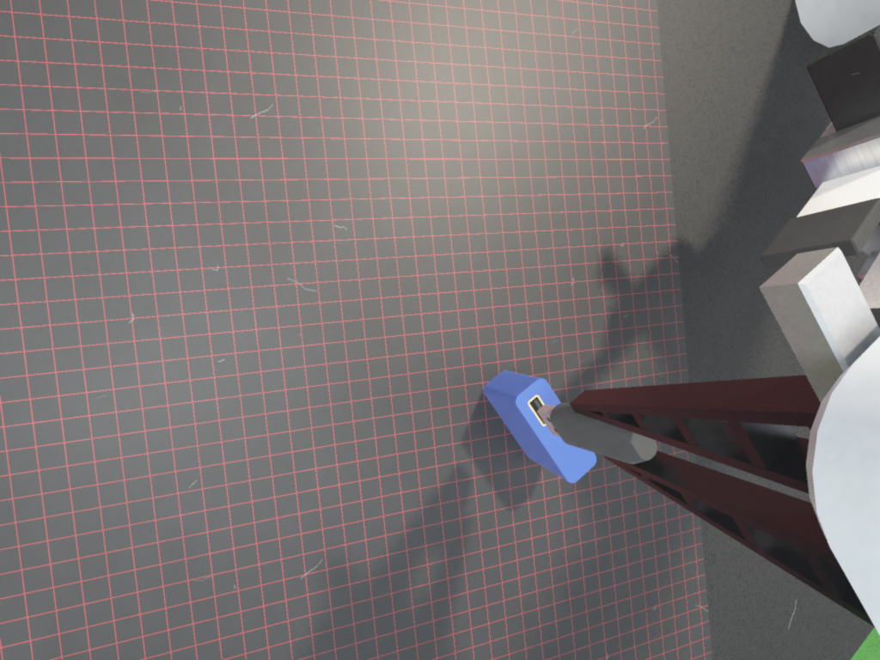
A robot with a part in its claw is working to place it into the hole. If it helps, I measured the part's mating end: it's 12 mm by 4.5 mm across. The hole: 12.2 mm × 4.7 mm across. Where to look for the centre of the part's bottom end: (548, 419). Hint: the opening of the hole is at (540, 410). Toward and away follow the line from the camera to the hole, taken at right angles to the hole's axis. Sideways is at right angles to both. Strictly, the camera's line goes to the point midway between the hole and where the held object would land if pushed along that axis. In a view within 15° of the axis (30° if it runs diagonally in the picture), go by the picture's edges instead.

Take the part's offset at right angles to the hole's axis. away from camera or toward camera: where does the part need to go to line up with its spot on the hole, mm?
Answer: away from camera, 5 mm
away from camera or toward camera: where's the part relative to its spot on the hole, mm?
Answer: toward camera, 5 mm
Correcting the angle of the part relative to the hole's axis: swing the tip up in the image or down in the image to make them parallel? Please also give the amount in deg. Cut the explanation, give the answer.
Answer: Up, 5°
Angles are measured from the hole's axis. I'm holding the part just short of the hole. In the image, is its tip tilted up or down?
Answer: Down
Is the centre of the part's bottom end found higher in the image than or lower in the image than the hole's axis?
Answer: Lower
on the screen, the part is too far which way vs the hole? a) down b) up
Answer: a
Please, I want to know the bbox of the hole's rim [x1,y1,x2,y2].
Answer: [529, 396, 551, 424]
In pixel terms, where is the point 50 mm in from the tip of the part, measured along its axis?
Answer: (642, 441)
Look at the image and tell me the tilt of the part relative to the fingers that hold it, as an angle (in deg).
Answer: 5°
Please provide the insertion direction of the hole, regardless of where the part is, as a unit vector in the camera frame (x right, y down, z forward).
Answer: [-0.27, 0.00, 0.96]
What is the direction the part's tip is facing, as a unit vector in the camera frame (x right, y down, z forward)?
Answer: [-0.30, 0.07, 0.95]
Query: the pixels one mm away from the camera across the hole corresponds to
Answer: 2.1
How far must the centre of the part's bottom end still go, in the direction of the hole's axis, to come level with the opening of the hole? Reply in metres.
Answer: 0.017 m
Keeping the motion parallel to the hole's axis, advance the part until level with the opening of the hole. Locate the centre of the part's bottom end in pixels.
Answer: (529, 412)
